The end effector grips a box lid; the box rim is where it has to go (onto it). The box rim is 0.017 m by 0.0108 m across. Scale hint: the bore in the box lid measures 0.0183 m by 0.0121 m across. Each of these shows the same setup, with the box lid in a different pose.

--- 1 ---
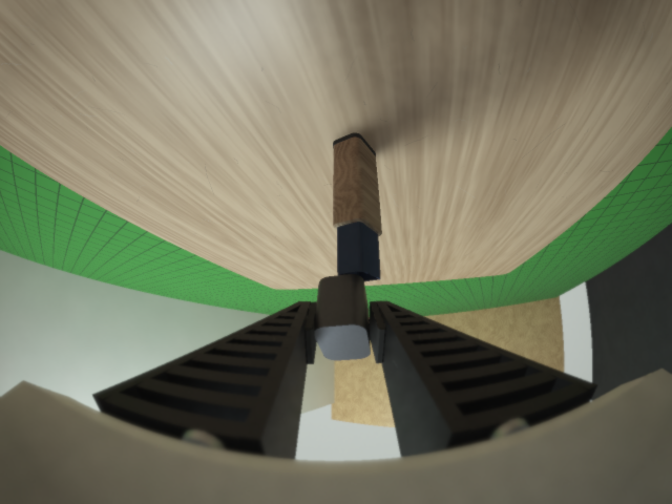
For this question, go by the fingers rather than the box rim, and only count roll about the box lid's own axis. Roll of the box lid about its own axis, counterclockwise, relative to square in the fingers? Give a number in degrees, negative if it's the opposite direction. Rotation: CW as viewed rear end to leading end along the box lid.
+11
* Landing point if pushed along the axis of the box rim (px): [344, 279]

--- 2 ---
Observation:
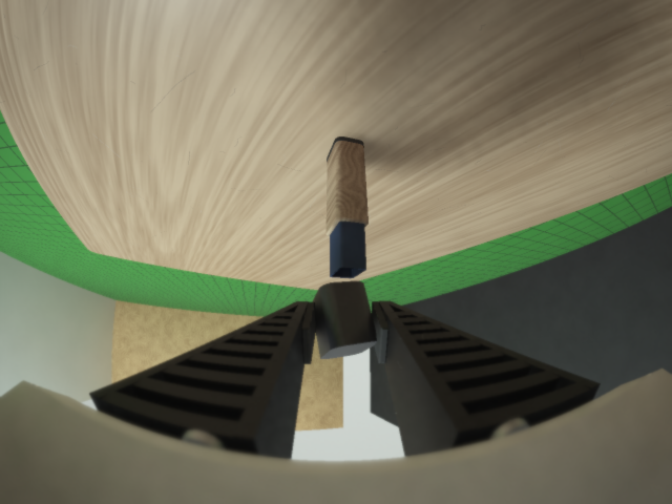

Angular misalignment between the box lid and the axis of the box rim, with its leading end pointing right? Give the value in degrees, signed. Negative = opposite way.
-11

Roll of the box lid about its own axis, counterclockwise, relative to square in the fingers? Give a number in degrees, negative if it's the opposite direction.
-15
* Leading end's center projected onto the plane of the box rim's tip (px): [336, 271]

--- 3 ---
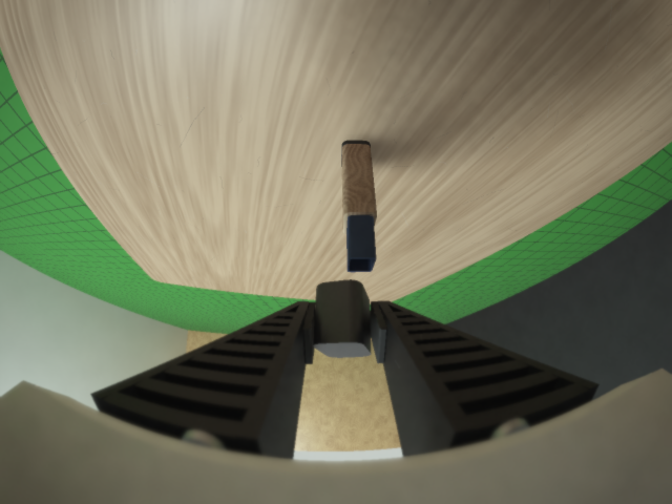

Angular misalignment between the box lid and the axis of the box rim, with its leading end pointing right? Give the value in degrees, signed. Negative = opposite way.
+1

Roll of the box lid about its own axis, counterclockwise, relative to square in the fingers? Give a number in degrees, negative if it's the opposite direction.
+16
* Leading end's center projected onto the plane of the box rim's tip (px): [343, 262]

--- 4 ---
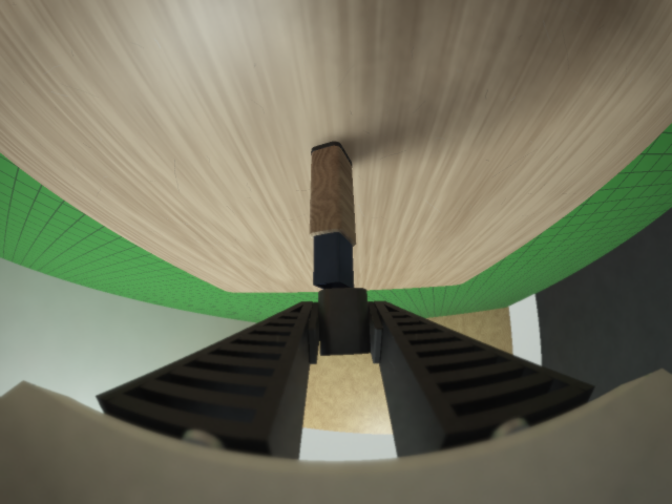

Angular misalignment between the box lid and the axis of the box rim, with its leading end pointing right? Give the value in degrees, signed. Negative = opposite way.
-1

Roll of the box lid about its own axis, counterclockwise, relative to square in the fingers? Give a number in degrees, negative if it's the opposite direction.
0
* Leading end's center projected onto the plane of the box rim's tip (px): [341, 287]

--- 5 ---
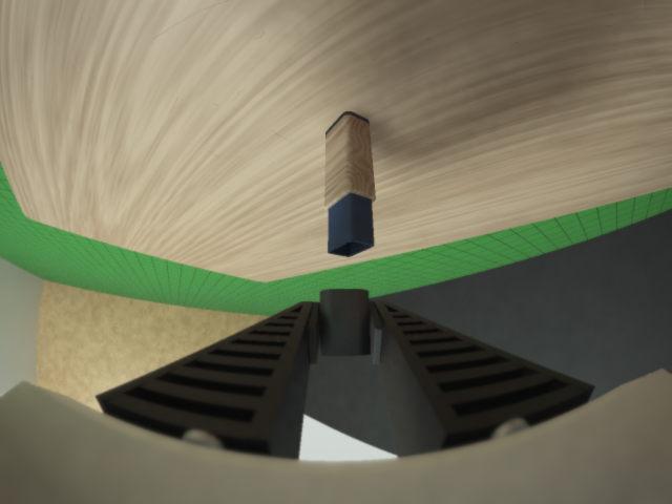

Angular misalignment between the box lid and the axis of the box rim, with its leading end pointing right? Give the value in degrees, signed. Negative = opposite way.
-1

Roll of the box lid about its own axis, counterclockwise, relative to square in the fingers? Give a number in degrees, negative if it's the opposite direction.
-3
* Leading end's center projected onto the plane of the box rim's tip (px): [342, 253]

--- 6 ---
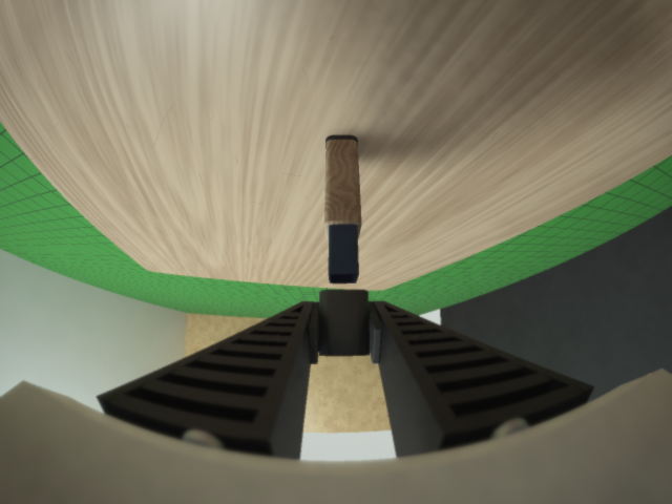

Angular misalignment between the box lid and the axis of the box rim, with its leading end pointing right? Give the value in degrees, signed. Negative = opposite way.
0

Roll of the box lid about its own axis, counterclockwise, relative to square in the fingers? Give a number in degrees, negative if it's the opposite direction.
0
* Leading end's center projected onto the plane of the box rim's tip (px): [343, 279]

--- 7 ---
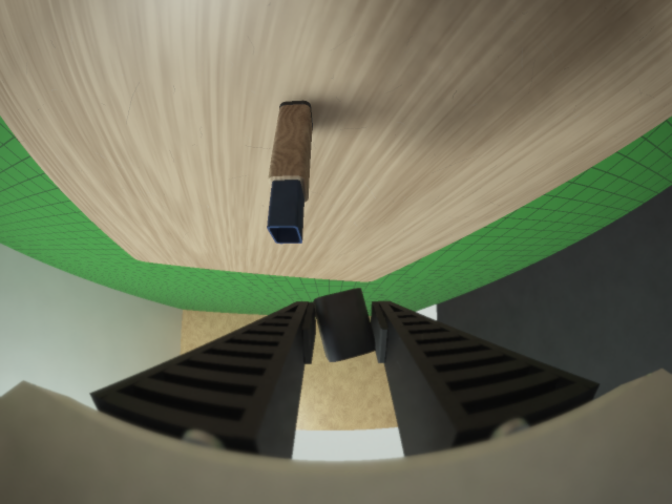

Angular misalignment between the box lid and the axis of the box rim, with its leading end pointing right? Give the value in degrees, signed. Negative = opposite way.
-14

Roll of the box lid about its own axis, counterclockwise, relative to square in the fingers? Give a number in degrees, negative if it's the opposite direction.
-7
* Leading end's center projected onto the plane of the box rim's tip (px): [335, 243]

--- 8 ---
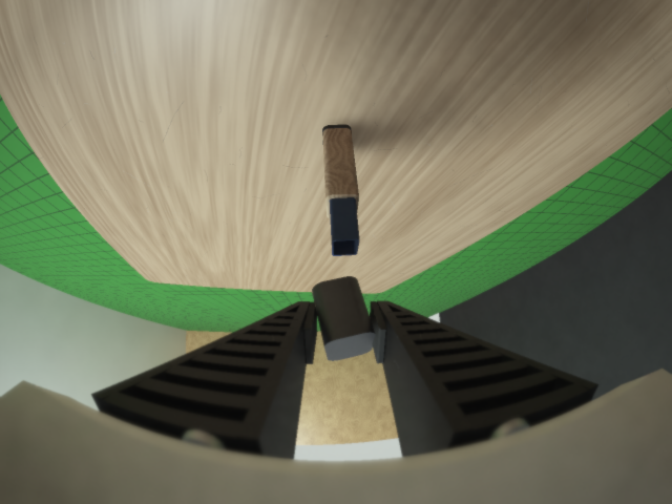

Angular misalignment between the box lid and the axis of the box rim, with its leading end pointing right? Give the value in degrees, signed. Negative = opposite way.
-11

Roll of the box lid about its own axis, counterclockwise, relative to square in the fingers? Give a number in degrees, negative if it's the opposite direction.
+3
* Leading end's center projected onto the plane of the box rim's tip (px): [333, 248]
